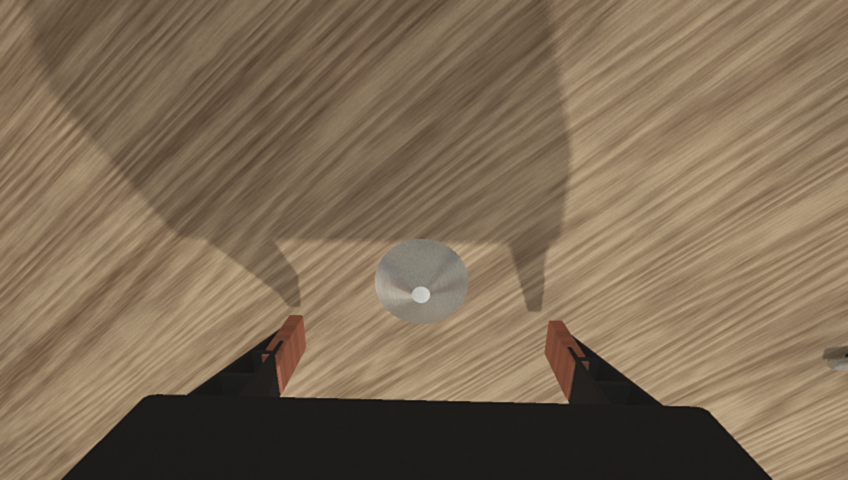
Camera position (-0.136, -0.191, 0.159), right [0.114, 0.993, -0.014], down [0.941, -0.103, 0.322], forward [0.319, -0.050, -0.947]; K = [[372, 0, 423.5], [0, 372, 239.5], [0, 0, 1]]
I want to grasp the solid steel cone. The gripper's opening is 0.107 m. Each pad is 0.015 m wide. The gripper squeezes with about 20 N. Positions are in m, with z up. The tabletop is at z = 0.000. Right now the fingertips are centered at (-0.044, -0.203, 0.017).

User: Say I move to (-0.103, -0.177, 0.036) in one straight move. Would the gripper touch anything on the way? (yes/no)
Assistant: no

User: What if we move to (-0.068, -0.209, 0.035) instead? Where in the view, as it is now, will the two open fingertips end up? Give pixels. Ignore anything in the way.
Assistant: (261, 306) and (544, 312)
